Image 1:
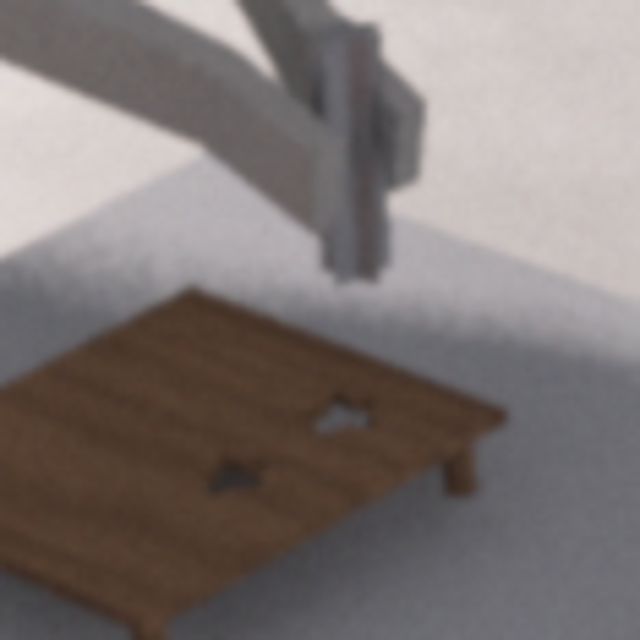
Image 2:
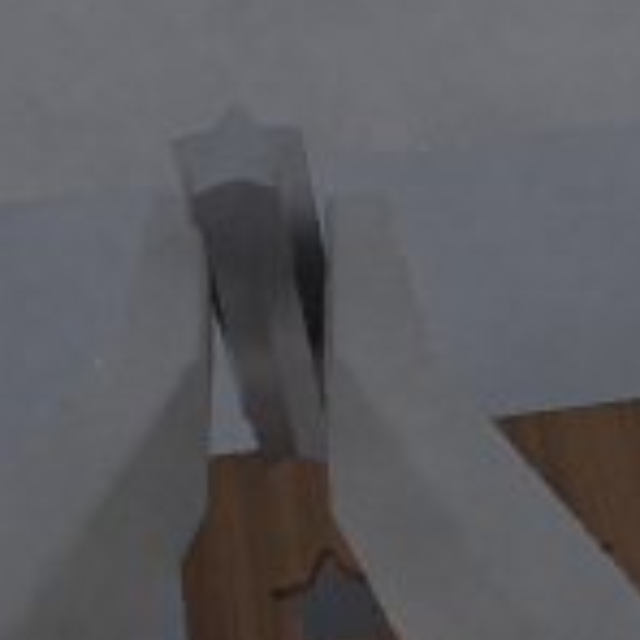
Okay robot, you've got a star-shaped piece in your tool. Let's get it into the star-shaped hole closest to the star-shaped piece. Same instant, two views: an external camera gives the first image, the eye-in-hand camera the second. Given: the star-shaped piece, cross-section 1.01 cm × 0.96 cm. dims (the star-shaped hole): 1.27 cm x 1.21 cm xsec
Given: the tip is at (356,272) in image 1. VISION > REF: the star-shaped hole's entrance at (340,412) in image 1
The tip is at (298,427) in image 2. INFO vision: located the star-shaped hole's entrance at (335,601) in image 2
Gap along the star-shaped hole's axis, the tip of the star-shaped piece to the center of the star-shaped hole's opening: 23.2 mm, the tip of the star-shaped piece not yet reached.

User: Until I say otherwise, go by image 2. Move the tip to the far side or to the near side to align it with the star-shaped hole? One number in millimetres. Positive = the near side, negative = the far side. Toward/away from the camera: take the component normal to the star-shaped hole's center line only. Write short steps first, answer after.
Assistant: Image 2: tip at (298,427), star-shaped hole at (335,601)
Image 1: tip at (356,272), star-shaped hole at (340,412)
Let g be the gap along the axis, d the offset away from image 2's camera, and s the offset to the right in image 2
s ≈ -2.1 mm
In image 2 it looks 15.5 mm out along the axis: 0.5 g + 0.86 d + 0.01 s = 15.5
In image 1 it looks 19.2 mm out along the axis: 0.88 g - 0.38 d - 0.3 s = 19.2
Solving: g = 23.1 mm, d = 4.6 mm
=> 4.6
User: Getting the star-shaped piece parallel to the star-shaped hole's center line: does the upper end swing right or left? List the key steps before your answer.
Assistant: Tip at (298,427)
30 mm back along its center line: (248,208)
If it were straight, that would be at (277,203)
The difference has a component of 29.4 px left
At about 12.82 px/mm, that's 29.4 / 12.82 = 2.3 mm
Its upper end leans asin(2.3 / 30) = 4° that way, so its tip points right
=> Right
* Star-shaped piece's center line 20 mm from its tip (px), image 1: (350,141)
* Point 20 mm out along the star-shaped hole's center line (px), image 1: (326,289)
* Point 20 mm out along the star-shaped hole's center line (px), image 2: (326,486)
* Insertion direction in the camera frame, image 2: [0.07, 0.67, 0.74]
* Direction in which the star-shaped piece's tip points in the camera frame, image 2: [0.14, 0.66, 0.74]
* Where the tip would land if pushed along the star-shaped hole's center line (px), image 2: (310,564)
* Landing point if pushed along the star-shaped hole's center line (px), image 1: (372,416)
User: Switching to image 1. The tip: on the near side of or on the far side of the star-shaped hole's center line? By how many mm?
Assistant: 2.2 mm to the near side
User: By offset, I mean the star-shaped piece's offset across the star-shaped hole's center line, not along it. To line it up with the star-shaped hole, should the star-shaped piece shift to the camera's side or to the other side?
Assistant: the other side
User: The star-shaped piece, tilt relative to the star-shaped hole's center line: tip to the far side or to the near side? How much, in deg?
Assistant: 3° to the near side
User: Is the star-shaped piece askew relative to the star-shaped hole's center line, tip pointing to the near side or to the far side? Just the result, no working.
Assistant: Near side
